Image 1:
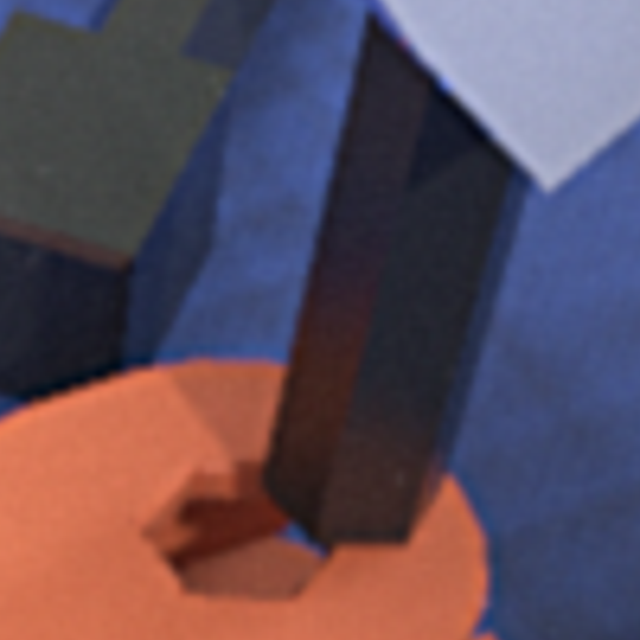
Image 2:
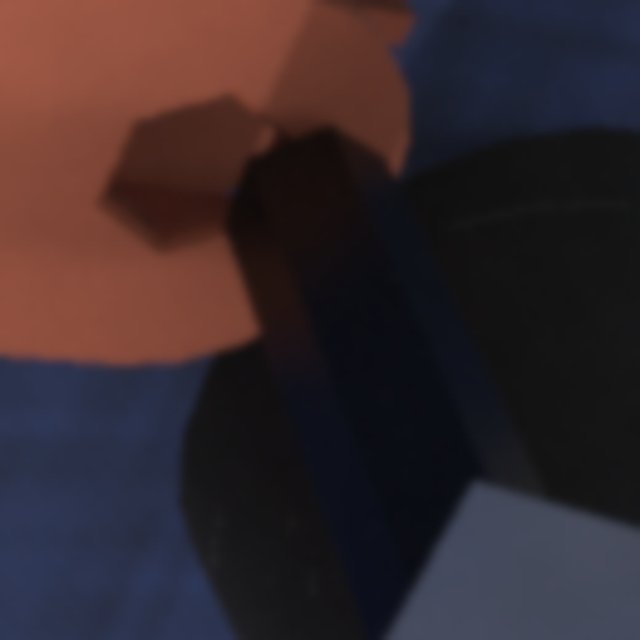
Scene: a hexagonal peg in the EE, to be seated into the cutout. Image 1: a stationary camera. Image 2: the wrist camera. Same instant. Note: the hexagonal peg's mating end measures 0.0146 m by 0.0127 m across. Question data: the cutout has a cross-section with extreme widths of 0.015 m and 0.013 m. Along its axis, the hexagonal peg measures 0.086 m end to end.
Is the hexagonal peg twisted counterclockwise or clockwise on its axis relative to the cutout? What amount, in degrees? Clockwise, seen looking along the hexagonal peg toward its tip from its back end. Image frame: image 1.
Counterclockwise, 8°
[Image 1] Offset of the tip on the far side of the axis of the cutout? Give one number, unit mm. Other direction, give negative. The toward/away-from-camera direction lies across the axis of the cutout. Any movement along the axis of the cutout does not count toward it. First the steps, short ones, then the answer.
Image 1: tip at (350, 487), cutout at (240, 529)
Image 2: tip at (306, 192), cutout at (198, 173)
Let g be the gap along the axis, d the offset away from image 1's camera, and s the offset to the right in image 1
s ≈ 7.9 mm
In image 1 it looks 4.3 mm out along the axis: 0.69 g + 0.72 d - 0.01 s = 4.3
In image 2 it looks 7.8 mm across the axis (right is positive): 0.95 d + 0.32 s = 7.8
Solving: g = 0.6 mm, d = 5.5 mm
=> 5.5
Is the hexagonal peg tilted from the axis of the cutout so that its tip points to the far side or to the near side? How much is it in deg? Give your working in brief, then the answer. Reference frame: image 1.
Tip at (350, 487)
30 mm back along its center line: (425, 195)
If it were straight, that would be at (403, 191)
The difference has a component of 1.0 px to the near side
At about 9.59 px/mm, that's 1.0 / 9.59 = 0.1 mm
Its back end leans asin(0.1 / 30) = 0° that way
=> 0°
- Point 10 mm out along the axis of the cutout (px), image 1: (253, 436)
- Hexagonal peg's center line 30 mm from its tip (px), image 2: (415, 459)
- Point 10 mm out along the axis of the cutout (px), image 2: (223, 250)
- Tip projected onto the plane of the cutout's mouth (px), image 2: (304, 188)
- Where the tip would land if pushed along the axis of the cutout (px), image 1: (349, 491)
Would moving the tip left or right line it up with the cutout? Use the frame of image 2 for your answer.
Left
